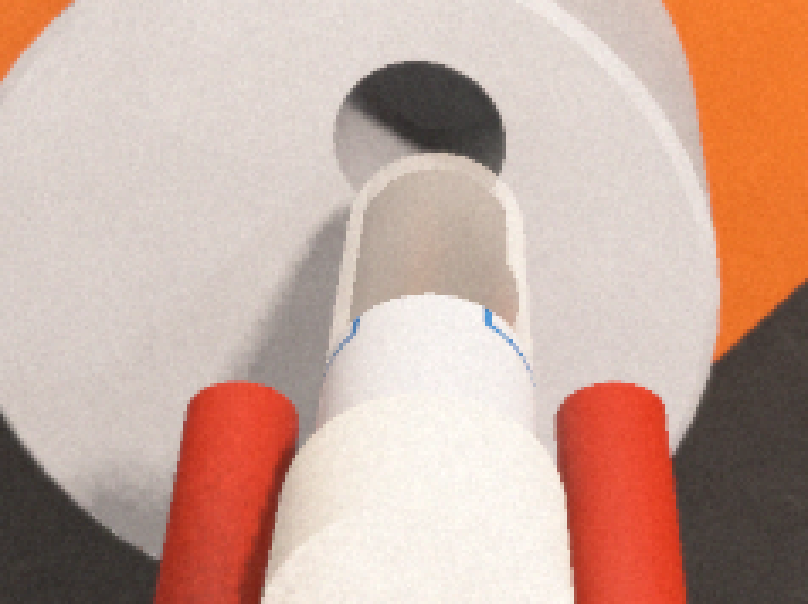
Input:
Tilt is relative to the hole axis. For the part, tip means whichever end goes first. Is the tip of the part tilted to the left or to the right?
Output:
The tip is tilted to the left.
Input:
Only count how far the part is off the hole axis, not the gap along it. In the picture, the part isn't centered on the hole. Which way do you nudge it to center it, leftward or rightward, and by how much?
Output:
Leftward, 4 mm
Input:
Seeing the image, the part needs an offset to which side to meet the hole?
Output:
The left
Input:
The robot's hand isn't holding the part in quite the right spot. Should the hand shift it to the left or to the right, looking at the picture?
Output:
It should shift it to the left.
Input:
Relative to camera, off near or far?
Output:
Far
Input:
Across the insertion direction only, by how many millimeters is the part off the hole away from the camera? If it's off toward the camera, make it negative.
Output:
+3 mm
